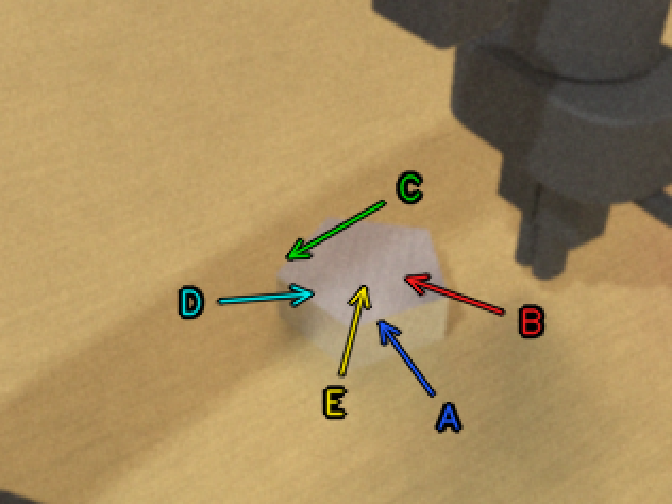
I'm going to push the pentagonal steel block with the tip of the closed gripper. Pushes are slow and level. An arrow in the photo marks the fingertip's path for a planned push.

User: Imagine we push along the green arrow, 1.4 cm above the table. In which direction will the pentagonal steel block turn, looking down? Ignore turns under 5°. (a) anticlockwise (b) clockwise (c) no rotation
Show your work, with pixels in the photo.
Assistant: The push goes from (382, 203) to (290, 256).
In the photo, it goes mostly left.
The center of mass is at (365, 288).
The push's line passes above the center of mass.
Pushing left, above the center of mass, turns it counterclockwise.
Answer: a
